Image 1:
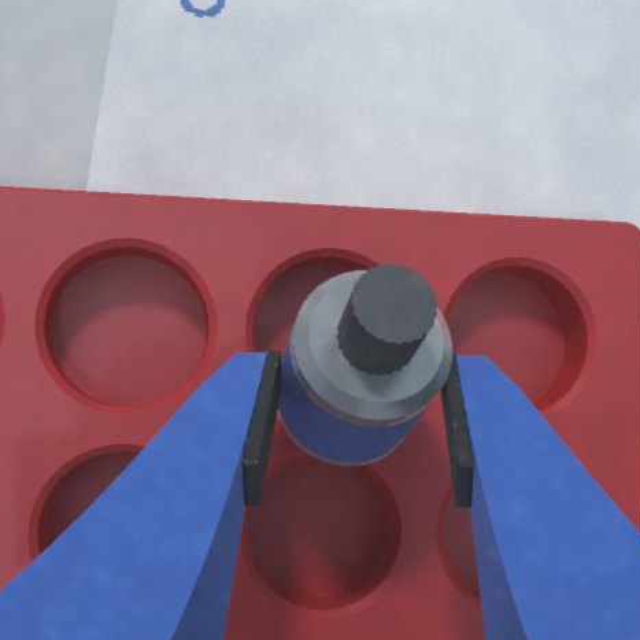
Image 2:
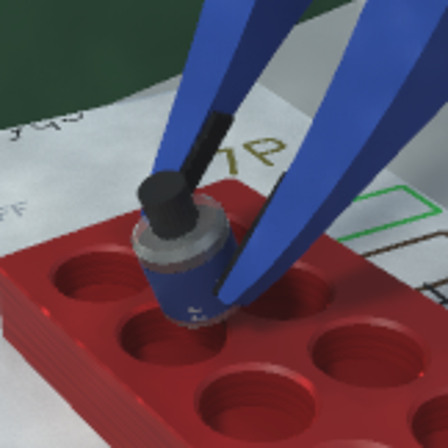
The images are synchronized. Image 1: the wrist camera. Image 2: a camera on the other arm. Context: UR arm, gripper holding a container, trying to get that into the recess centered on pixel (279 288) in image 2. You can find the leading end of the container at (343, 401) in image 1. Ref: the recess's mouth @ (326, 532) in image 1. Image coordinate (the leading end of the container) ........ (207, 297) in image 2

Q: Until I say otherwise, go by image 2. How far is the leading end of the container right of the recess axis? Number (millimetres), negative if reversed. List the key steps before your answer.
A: Leading end at (207, 297), recess at (279, 288)
Gap along the axis ≈ 5.1 mm
Pushed straight in, it lands at (207, 313)
Its miss has a component of 71.7 px left
Scale that way ≈ 3.74 px/mm
Offset = 71.7 / 3.74 = 19.2 mm
So: -19.2
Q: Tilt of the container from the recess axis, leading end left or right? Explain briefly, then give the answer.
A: Leading end at (207, 297)
30 mm back along its center line: (172, 215)
If it were straight, that would be at (208, 197)
The difference has a component of 34.2 px left
At about 4.04 px/mm, that's 34.2 / 4.04 = 8.5 mm
Its back end leans asin(8.5 / 30) = 16° that way, so its leading end points right
So: right
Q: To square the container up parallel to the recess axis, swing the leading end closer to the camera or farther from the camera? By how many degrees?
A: 12° closer
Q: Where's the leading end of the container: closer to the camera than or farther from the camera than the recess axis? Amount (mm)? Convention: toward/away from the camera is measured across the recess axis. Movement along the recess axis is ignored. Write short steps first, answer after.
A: Leading end at (207, 297), recess at (279, 288)
Gap along the axis ≈ 5.1 mm
Pushed straight in, it lands at (207, 313)
Its miss has a component of 27.2 px closer to the camera
Scale that way ≈ 2.06 px/mm
Offset = 27.2 / 2.06 = 13.2 mm
So: 13.2 mm closer
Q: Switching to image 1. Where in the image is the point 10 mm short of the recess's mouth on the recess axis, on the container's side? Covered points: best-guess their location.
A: (336, 540)
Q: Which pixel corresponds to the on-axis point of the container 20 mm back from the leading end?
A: (366, 357)
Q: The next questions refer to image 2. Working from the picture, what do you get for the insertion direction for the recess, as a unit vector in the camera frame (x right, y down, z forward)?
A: [0.06, 0.82, 0.57]
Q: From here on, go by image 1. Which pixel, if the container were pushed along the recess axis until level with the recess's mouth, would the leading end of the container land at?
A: (338, 401)
